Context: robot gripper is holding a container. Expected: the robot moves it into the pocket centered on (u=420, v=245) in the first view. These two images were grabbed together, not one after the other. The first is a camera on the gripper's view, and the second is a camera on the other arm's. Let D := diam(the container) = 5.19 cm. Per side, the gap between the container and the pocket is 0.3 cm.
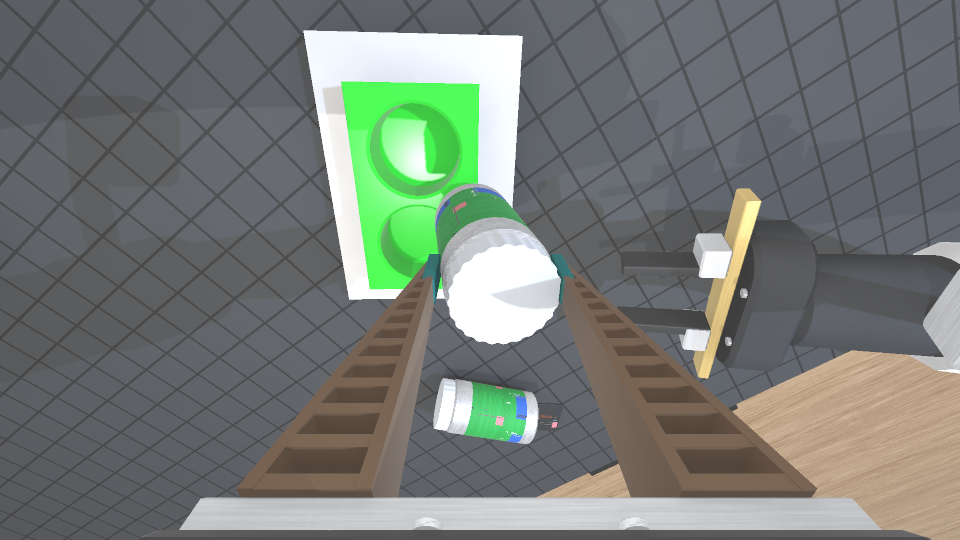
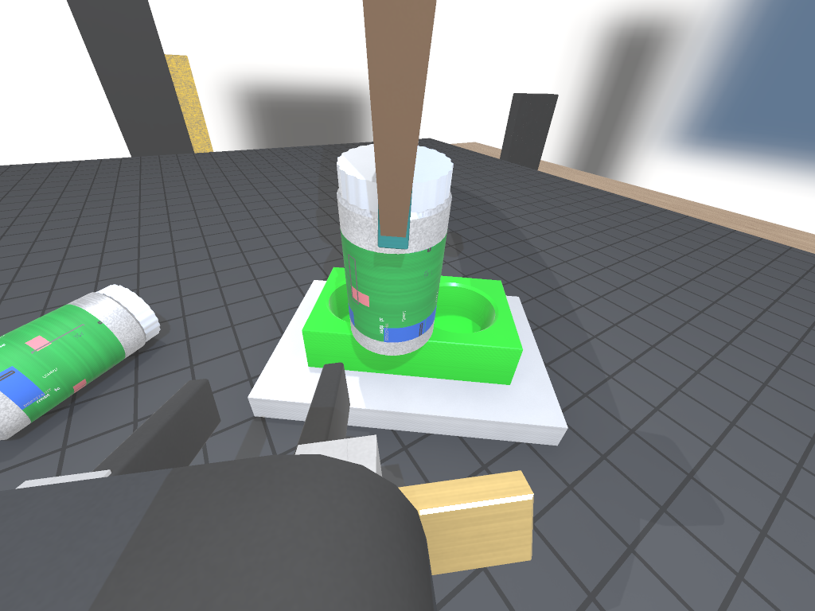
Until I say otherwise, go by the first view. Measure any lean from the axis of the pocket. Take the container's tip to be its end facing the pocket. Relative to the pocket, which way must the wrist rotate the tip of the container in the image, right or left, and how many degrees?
Right, 6 degrees
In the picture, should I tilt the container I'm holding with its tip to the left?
No
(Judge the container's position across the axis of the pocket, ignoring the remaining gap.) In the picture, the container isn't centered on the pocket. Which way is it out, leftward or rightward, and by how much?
Rightward, 34.5 mm
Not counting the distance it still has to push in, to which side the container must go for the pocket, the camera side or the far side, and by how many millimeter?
To the far side, 26.4 mm.
